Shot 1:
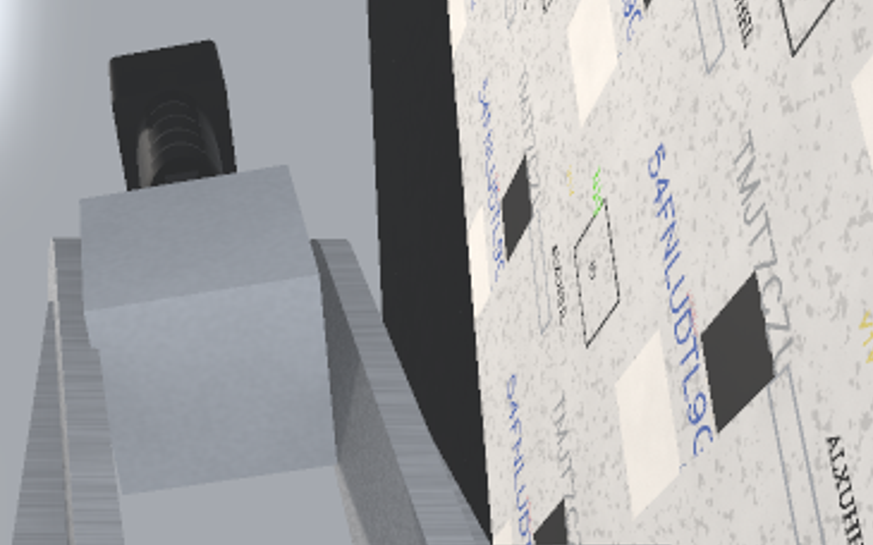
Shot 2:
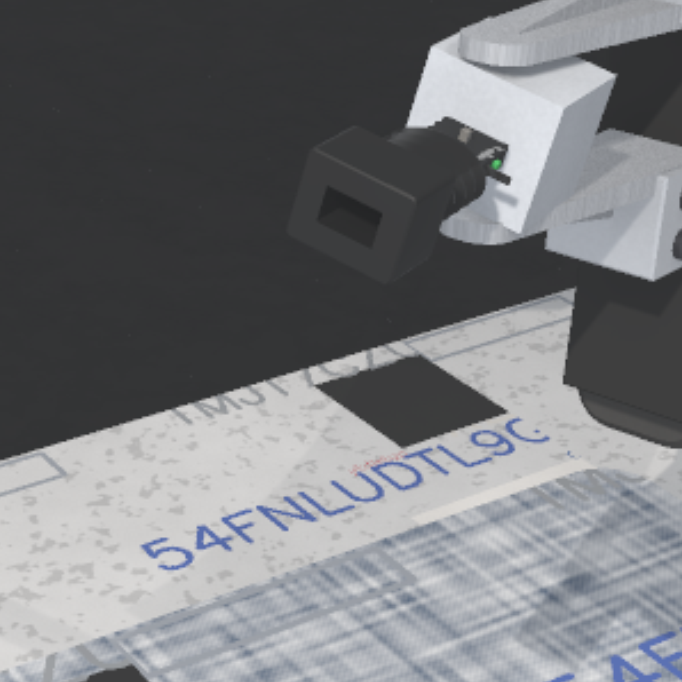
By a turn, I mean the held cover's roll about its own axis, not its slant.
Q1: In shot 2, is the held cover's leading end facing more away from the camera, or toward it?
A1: toward
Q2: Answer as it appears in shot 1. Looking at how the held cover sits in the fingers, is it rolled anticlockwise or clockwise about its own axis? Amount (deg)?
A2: 13° anticlockwise
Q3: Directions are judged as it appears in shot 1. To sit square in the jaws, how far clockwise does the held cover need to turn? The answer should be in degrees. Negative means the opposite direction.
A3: 13
